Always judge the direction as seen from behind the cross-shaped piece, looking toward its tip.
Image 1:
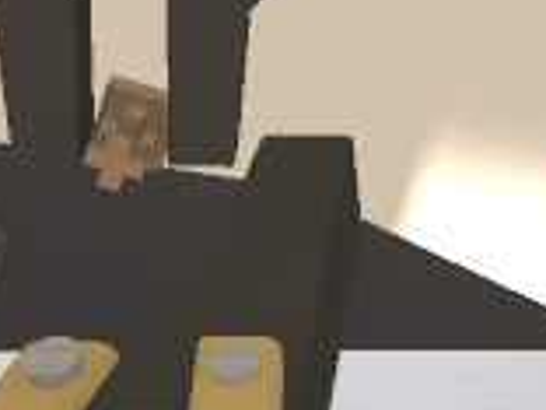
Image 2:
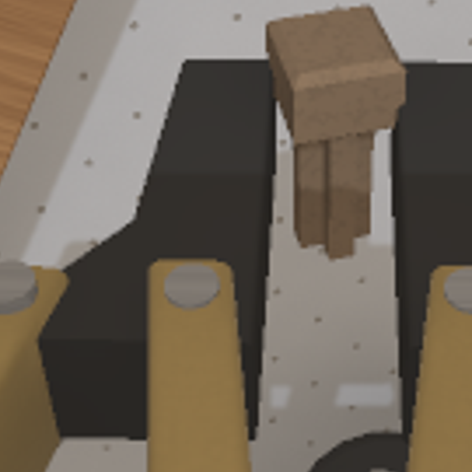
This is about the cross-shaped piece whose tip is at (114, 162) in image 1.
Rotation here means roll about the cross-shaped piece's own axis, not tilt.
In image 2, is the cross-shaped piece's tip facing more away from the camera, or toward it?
away
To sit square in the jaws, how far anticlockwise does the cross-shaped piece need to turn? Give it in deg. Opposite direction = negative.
-16
